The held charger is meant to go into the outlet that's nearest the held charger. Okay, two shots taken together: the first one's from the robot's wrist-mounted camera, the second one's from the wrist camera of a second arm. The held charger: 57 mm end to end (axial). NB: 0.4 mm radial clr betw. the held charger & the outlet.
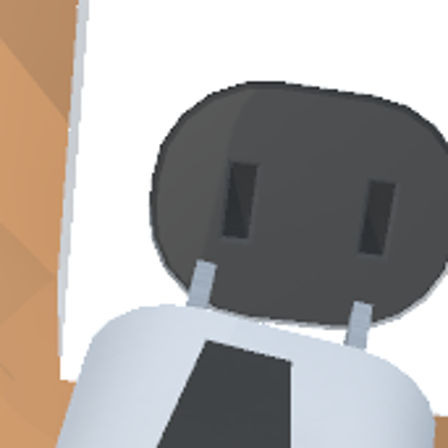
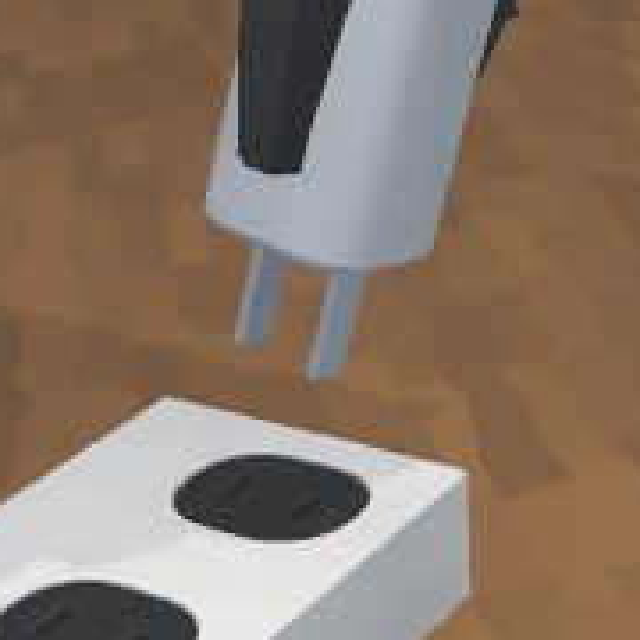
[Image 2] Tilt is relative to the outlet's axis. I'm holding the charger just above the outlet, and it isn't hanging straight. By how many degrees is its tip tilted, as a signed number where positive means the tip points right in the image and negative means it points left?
-17°
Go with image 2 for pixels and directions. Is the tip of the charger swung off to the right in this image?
No.
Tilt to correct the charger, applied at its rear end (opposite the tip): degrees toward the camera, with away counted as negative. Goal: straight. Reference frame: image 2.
4°
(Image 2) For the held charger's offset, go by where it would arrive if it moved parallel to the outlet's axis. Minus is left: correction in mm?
-3.9 mm
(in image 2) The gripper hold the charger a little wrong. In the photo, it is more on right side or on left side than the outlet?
Right side
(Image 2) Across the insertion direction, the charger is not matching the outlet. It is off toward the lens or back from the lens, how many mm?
Toward the lens, 3.5 mm.
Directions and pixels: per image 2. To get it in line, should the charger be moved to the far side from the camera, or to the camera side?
To the far side from the camera, 3.5 mm.
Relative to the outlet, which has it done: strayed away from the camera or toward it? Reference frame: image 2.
toward
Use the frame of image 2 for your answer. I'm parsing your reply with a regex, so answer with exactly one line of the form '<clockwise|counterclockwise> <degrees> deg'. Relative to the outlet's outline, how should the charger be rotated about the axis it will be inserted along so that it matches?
counterclockwise 3 deg
